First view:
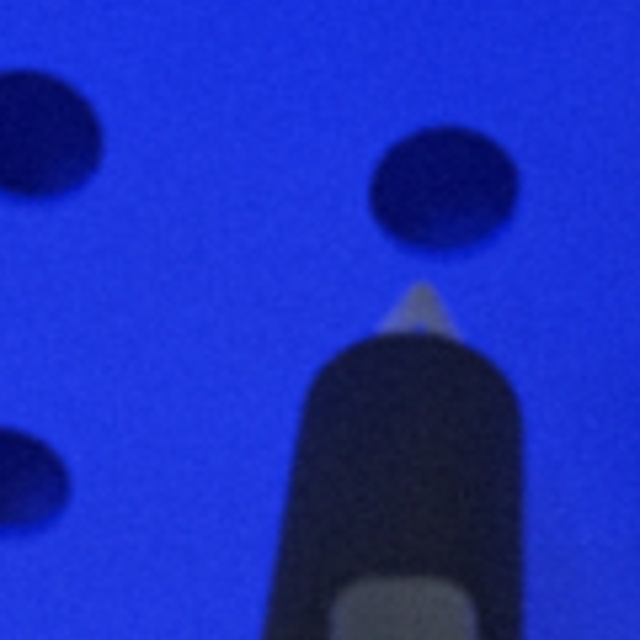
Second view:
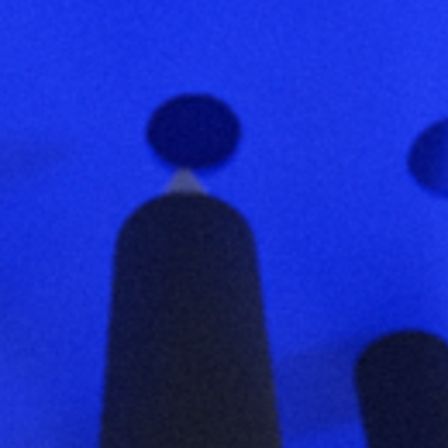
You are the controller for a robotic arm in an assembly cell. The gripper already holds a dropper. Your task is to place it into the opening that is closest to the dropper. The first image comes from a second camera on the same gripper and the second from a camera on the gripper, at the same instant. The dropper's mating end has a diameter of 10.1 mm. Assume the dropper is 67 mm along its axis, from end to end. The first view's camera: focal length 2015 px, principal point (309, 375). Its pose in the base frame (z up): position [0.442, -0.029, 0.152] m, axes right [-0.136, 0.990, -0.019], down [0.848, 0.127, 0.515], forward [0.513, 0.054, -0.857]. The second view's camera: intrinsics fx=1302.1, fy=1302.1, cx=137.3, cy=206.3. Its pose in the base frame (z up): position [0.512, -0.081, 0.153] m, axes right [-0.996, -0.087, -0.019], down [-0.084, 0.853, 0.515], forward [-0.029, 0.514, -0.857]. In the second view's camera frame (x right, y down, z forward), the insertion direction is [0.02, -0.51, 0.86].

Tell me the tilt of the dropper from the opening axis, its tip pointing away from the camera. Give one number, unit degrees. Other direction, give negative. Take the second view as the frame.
+4.0
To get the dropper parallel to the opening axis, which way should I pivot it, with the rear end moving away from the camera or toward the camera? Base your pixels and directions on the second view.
away
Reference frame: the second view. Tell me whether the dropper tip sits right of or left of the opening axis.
left
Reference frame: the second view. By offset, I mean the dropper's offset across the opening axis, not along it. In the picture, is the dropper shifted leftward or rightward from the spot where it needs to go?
It's shifted leftward.
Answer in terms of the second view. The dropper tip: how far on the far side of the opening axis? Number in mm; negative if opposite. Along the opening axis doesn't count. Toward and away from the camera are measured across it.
-1.9
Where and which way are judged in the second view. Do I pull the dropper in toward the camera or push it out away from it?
Push it out away from the camera, 1.9 mm.
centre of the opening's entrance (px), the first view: (445, 195)
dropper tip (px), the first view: (422, 296)
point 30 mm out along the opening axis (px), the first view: (465, 422)
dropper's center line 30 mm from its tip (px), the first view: (399, 568)
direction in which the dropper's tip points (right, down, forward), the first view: [0.09, -0.51, 0.85]
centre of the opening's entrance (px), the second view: (193, 136)
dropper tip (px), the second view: (183, 178)
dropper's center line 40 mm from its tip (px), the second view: (189, 411)
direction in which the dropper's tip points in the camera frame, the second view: [0.02, -0.45, 0.89]
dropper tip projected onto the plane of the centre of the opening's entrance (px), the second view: (182, 121)
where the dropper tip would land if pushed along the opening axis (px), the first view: (417, 210)
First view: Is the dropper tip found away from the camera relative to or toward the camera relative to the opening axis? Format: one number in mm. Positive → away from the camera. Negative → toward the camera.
+1.0
